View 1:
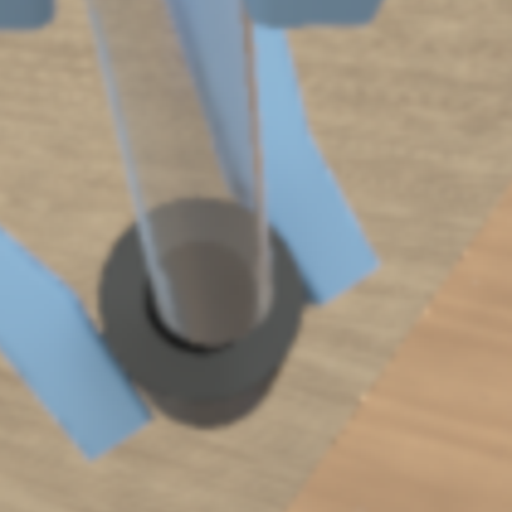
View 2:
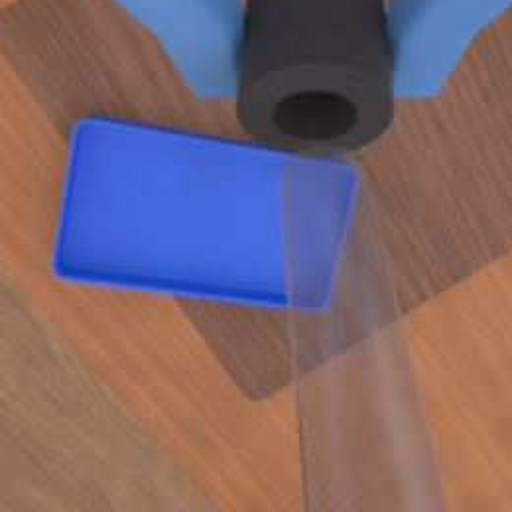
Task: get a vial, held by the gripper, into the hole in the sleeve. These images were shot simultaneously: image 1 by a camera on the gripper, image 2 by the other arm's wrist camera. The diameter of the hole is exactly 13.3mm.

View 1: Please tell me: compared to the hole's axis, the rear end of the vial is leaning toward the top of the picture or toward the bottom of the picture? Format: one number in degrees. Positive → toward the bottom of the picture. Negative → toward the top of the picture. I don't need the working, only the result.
-16
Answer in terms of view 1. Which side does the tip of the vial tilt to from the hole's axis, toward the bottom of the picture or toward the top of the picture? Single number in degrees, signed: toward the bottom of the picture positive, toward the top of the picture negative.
16
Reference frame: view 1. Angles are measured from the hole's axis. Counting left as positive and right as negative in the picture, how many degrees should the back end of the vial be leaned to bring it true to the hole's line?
-3°
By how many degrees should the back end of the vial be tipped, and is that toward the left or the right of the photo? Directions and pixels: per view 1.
3°, toward the right.
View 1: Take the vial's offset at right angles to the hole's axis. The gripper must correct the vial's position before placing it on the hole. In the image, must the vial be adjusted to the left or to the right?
To the left
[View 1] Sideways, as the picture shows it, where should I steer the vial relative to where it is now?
Further left
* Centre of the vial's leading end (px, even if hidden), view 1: (214, 294)
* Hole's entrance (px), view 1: (200, 297)
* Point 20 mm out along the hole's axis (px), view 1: (198, 271)
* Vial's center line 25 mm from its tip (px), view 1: (198, 187)
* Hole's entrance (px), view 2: (315, 116)
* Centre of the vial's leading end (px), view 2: (321, 174)
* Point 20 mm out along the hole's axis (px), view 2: (315, 240)
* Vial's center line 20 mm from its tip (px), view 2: (340, 293)
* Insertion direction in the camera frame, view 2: [0.00, -0.82, 0.57]
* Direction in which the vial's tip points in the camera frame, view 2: [-0.11, -0.64, 0.76]
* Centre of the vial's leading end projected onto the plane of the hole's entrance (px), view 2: (320, 123)
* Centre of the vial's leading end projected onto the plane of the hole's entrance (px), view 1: (214, 304)
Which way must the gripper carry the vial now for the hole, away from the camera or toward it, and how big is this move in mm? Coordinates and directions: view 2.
Toward the camera, 1.7 mm.
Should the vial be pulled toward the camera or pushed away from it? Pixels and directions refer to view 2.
pulled
